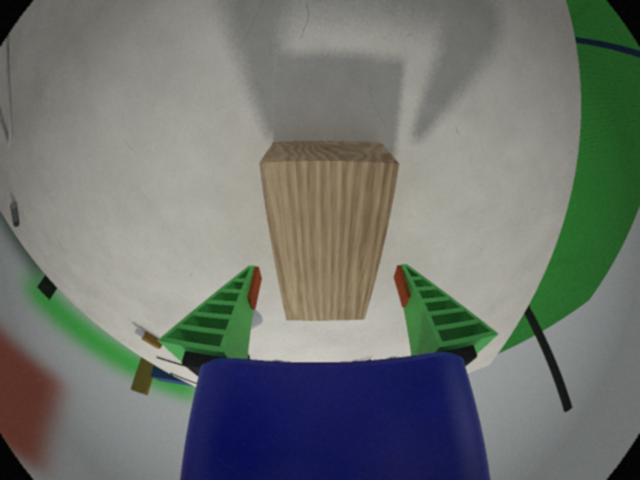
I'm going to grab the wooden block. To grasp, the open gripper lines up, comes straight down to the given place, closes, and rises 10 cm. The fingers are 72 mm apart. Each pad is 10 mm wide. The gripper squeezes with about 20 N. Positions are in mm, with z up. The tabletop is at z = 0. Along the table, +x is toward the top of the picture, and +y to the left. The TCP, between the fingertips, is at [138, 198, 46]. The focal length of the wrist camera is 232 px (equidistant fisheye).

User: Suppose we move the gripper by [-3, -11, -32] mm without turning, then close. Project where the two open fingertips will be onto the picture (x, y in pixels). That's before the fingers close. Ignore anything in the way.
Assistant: [286, 238] and [397, 237]

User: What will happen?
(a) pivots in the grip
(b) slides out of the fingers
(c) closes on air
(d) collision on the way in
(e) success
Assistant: d

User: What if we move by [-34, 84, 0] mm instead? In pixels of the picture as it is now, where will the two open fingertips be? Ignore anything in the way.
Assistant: [163, 298] and [252, 306]

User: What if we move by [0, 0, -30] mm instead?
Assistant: [269, 236] and [383, 236]
